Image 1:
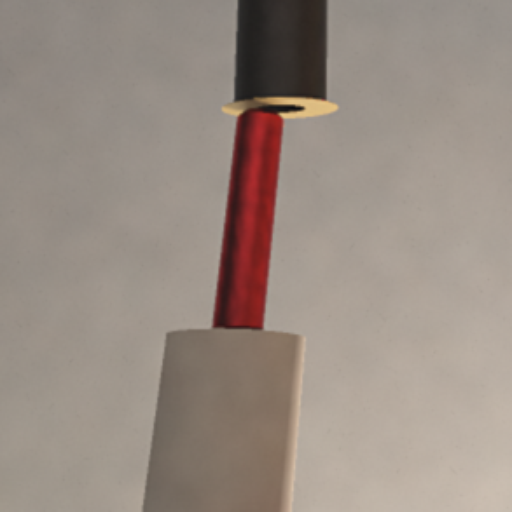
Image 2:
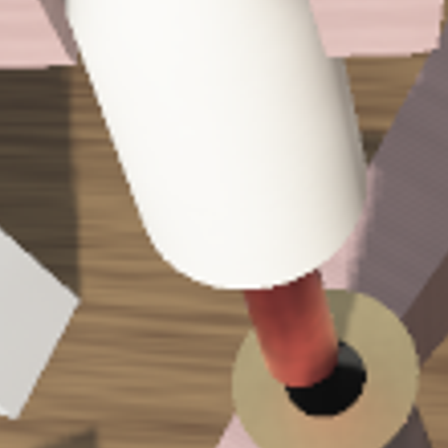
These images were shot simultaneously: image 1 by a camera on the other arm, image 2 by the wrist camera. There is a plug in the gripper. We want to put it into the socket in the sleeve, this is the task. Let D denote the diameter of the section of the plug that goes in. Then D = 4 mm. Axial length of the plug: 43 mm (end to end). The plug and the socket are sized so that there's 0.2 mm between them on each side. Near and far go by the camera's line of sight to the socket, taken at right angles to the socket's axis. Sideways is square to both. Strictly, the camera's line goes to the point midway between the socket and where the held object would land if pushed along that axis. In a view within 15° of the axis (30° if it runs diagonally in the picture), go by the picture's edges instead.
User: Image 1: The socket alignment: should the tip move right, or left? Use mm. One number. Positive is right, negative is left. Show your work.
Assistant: Tip at [261, 112], socket at [280, 108]
Gap along the axis ≈ 0.3 mm
Pushed straight in, it lands at [261, 108]
Its miss has a component of 19.1 px left
Scale that way ≈ 11.84 px/mm
Offset = 19.1 / 11.84 = 1.6 mm
Answer: 1.6
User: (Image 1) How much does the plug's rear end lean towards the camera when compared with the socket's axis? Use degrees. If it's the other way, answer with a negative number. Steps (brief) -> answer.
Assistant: If it were straight, the plug would be seen about 80° from end-on
It's seen about 74° from end-on
Its rear end leans 80 - 74 = 6° towards the camera, so its tip points away from the camera
Answer: 6
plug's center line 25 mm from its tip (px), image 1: [226, 435]
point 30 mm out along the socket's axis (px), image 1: [271, 499]
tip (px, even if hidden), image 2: [302, 356]
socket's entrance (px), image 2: [325, 378]
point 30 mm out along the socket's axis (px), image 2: [221, 157]
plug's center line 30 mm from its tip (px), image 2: [214, 49]
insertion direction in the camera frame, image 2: [0.05, 0.47, 0.88]
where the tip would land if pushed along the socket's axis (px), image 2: [303, 358]
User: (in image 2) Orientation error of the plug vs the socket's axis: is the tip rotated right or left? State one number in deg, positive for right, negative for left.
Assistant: -4
